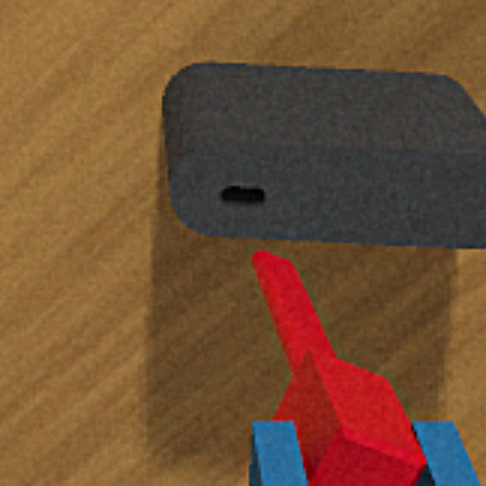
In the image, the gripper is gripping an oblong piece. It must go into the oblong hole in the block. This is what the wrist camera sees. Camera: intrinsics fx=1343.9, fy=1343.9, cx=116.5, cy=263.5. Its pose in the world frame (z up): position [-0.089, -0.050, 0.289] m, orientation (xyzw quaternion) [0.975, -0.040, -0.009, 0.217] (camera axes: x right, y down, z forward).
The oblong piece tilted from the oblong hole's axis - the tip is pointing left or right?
Left
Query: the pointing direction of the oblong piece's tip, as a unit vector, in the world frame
[-0.02, -0.13, -0.99]
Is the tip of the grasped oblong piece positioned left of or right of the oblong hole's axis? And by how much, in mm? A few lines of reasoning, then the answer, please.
Tip at (272, 264), oblong hole at (243, 197)
Gap along the axis ≈ 28.5 mm
Pushed straight in, it lands at (256, 200)
Its miss has a component of 12.5 px right
Scale that way ≈ 5.28 px/mm
Offset = 12.5 / 5.28 = 2.4 mm
Final answer: Right, 2.4 mm
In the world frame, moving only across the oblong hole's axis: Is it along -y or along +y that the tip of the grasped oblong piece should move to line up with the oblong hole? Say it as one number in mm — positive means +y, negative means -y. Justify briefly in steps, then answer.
Move right ≈ -2.4 mm, along [0.99, 0.17, 0.00]
Move farther from the camera ≈ -1.2 mm, along [0.17, -0.99, 0.00]
y: -2.4 × 0.17 + -1.2 × -0.99 = 0.8 mm
Final answer: 0.8
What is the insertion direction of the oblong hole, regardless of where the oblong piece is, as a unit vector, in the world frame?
[0.00, 0.00, -1.00]
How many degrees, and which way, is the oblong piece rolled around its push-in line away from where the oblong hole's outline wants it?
20° clockwise.
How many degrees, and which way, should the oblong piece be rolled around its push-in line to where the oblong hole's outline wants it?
20° counterclockwise.
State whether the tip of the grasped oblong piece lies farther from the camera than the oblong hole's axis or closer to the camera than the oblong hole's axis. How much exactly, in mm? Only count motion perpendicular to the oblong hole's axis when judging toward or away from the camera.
Farther, 1.2 mm
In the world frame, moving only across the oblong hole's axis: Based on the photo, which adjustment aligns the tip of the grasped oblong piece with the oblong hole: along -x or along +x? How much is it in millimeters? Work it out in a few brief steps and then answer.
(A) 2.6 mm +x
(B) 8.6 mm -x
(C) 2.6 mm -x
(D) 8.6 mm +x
Move right ≈ -2.4 mm, along [0.99, 0.17, 0.00]
Move farther from the camera ≈ -1.2 mm, along [0.17, -0.99, 0.00]
x: -2.4 × 0.99 + -1.2 × 0.17 = -2.6 mm
Final answer: C
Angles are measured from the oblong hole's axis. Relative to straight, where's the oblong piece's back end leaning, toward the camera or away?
It's leaning toward the camera.
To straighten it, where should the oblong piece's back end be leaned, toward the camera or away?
It should be leaned away from the camera.
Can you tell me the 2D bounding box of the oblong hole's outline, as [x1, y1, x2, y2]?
[220, 186, 266, 208]
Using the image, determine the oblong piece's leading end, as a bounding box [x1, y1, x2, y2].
[253, 252, 290, 275]
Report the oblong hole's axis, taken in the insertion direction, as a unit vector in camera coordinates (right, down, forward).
[0.00, -0.42, 0.91]
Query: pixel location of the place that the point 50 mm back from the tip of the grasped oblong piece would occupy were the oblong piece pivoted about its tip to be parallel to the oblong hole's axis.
(310, 418)
